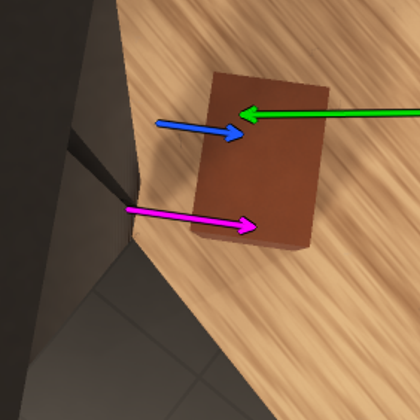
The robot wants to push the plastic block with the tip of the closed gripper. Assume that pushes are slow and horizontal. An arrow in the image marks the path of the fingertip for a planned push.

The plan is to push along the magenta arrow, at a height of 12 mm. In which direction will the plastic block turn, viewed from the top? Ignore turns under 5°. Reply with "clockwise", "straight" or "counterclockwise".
counterclockwise
